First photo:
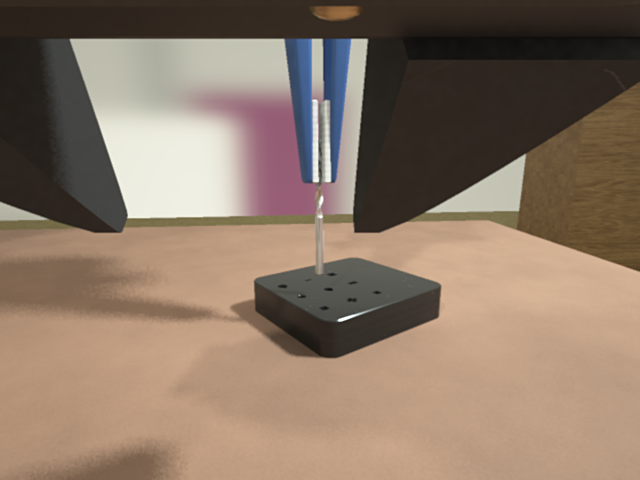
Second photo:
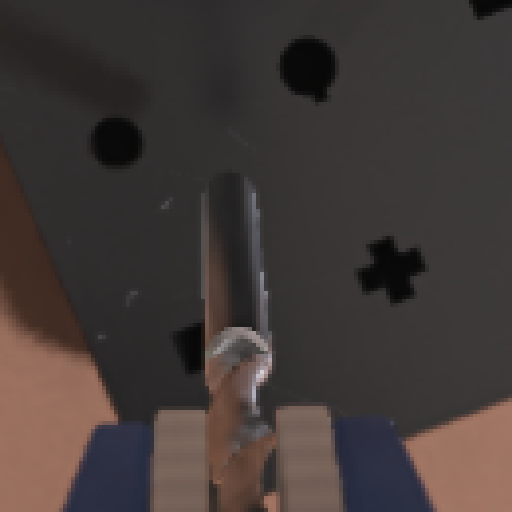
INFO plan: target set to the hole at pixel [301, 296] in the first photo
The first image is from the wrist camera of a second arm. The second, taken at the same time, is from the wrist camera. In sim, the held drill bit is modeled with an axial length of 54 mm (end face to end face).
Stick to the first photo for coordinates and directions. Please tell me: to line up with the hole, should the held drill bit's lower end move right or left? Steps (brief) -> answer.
Leading end at [319, 274], hole at [301, 296]
Gap along the axis ≈ 9.0 mm
Pushed straight in, it lands at [319, 294]
Its miss has a component of 17.9 px right
Scale that way ≈ 2.4 px/mm
Offset = 17.9 / 2.4 = 7.5 mm
=> Left

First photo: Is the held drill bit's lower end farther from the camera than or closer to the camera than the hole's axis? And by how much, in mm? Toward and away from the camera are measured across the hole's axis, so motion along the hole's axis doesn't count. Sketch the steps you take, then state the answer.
The first photo: leading end at [319, 274], hole at [301, 296]
The second photo: leading end at [229, 196], hole at [115, 143]
Let g be the gap along the axis, d the offset away from the first photo's camera, and s the offset to the right in the first photo
s ≈ 7.5 mm
In the first photo it looks 9.0 mm out along the axis: 0.93 g + 0.36 d - 0.01 s = 9.0
In the second photo it looks 2.1 mm out along the axis: 0.35 g - 0.93 d + 0.07 s = 2.1
Solving: g = 9.1 mm, d = 1.7 mm
=> 1.7 mm farther

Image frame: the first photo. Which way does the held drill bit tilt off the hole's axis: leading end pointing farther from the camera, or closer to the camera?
Closer

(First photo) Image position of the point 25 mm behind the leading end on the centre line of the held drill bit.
[319, 213]

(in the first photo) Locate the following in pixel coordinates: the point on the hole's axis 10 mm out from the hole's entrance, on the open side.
[301, 273]

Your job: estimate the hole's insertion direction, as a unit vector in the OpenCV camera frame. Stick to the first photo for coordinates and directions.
[0.01, 0.97, 0.24]

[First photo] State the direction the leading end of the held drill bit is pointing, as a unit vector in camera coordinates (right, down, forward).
[0.01, 0.98, 0.18]

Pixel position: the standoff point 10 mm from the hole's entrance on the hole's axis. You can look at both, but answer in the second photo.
[106, 202]

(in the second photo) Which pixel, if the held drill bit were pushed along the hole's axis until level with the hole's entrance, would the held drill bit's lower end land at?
[228, 144]

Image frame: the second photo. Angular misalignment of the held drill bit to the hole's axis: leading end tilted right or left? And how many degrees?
0°

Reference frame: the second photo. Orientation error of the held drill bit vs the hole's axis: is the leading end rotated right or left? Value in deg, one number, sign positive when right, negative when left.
0
